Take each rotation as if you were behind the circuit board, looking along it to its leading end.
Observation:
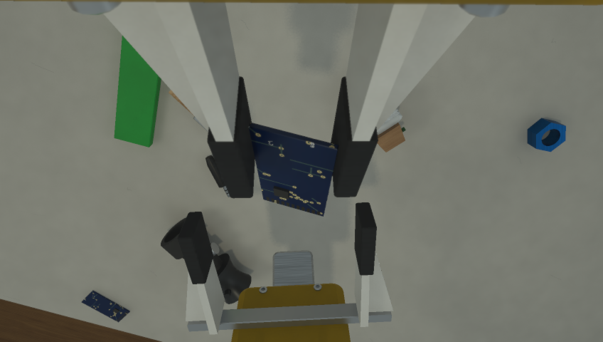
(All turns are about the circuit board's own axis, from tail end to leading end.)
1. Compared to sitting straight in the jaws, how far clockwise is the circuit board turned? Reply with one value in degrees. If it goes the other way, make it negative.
17
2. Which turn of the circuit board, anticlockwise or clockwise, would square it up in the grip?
anticlockwise
